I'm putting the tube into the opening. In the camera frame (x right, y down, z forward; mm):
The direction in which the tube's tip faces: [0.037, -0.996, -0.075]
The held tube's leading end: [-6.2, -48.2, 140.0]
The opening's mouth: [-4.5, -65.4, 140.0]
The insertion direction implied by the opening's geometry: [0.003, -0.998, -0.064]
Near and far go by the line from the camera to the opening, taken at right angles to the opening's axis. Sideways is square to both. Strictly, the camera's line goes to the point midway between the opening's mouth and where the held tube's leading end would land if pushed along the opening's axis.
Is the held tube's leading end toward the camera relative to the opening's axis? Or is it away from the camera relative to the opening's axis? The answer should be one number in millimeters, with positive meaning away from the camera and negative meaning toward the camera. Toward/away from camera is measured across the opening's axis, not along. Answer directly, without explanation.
-1
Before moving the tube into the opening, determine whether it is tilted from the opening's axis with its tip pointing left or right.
right
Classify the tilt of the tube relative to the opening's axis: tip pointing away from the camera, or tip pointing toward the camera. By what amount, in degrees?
1° toward
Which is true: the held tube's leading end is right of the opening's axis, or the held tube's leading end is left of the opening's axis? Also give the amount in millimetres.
2 mm left
